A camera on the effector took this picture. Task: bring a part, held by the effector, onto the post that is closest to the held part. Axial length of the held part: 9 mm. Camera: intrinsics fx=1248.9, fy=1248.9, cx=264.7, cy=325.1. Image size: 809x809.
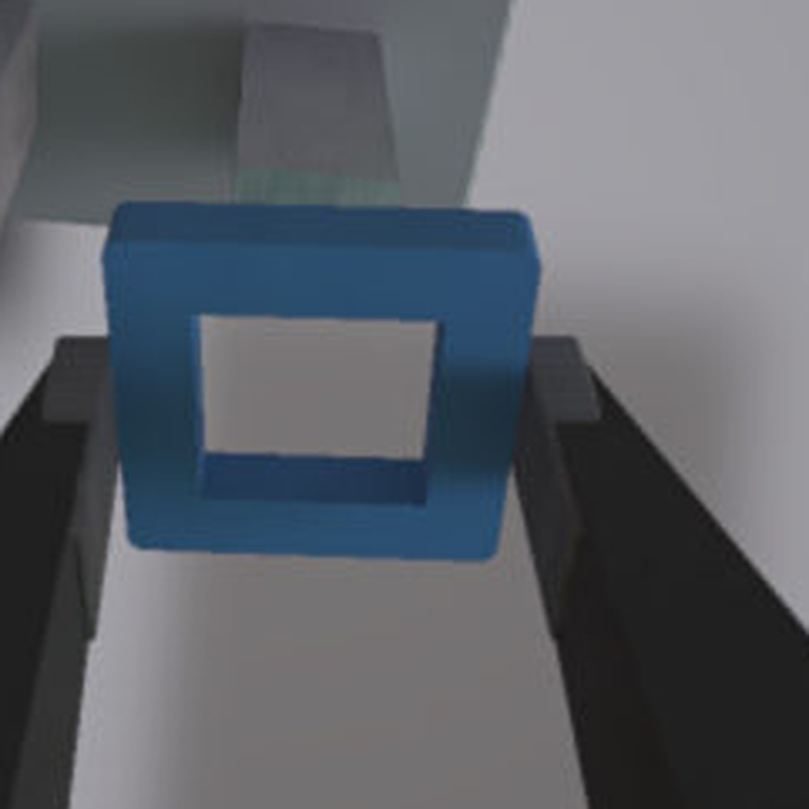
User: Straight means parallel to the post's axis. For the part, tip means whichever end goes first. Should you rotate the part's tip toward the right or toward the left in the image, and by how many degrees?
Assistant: Toward the left, 1.8°

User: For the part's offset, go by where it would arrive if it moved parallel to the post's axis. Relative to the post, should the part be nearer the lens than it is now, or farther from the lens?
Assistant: Farther

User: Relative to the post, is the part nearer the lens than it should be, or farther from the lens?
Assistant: Nearer

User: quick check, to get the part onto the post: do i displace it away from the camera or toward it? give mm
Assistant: away from the camera, 4 mm

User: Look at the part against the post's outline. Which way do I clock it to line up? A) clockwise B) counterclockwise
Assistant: A

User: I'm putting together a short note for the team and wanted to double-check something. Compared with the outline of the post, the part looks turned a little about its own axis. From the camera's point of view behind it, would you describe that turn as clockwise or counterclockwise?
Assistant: Counterclockwise

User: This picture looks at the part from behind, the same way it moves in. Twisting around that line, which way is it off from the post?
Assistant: Counterclockwise.
